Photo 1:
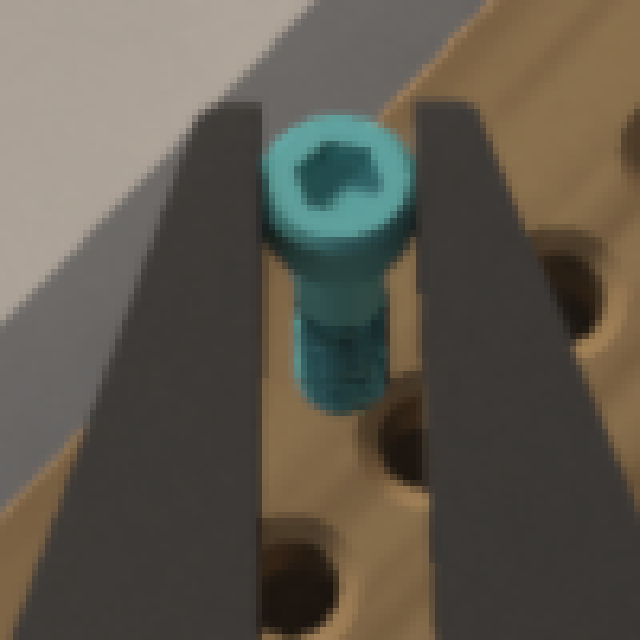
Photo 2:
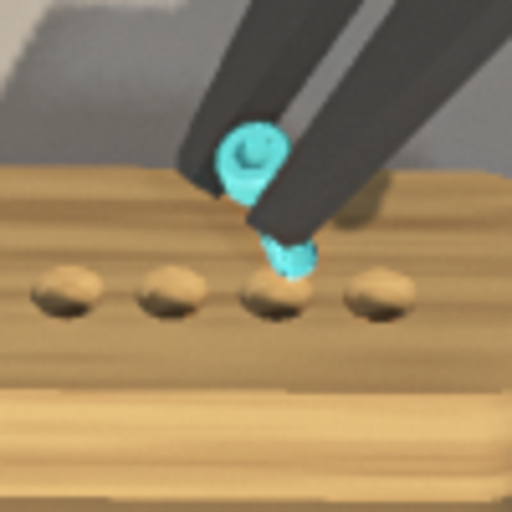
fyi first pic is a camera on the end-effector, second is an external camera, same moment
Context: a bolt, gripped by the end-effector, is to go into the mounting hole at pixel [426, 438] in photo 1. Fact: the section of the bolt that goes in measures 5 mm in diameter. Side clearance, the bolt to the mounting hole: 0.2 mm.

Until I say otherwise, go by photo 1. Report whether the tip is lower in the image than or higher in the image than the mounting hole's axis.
higher
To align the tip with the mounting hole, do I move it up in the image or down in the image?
down
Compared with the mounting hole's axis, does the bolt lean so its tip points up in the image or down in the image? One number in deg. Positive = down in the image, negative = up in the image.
17
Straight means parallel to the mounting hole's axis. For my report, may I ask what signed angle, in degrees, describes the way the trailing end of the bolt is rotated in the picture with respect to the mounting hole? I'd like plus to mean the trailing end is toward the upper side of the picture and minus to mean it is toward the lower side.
+17°
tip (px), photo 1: (342, 376)
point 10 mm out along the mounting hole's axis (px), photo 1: (427, 404)
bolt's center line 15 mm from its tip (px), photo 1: (339, 229)
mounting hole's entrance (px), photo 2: (275, 294)
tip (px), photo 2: (295, 259)
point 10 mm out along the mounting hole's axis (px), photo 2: (277, 226)
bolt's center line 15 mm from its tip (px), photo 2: (264, 179)
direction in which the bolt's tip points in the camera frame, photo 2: [0.24, 0.54, 0.81]
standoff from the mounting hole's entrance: 9.6 mm
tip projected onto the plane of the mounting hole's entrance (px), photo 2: (293, 324)
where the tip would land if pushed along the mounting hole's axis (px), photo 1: (345, 410)
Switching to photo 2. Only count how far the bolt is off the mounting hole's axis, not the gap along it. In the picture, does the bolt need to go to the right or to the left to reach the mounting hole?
It needs to go to the left.
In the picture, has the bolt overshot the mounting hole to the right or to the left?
It has overshot to the right.
